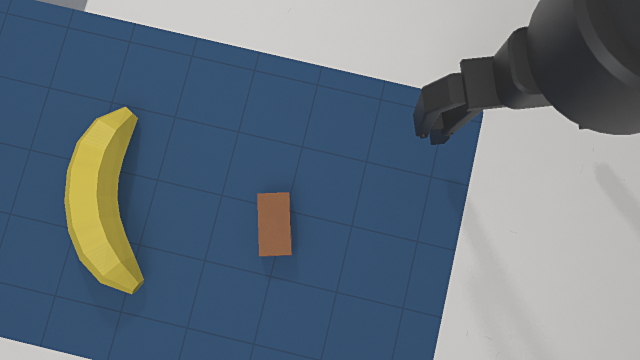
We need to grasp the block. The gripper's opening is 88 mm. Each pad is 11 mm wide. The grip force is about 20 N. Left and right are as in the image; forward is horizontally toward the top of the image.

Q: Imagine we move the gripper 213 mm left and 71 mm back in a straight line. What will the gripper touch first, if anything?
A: The banana
